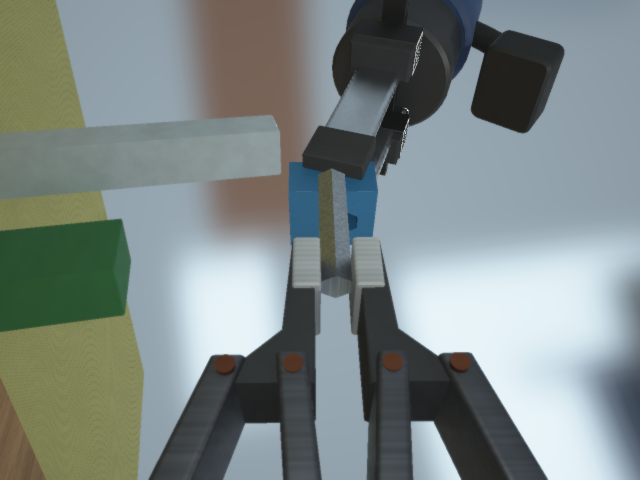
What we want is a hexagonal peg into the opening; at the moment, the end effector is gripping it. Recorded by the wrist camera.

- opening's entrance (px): (343, 222)
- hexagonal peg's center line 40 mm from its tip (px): (335, 273)
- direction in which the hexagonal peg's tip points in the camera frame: [-0.02, -0.74, 0.67]
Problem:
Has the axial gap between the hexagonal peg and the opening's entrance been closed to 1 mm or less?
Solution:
no
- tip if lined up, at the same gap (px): (344, 234)
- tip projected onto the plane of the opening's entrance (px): (330, 168)
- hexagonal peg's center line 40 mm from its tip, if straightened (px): (336, 271)
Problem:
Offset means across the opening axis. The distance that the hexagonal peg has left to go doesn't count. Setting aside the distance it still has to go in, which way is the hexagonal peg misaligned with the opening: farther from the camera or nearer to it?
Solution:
Nearer
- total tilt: 1°
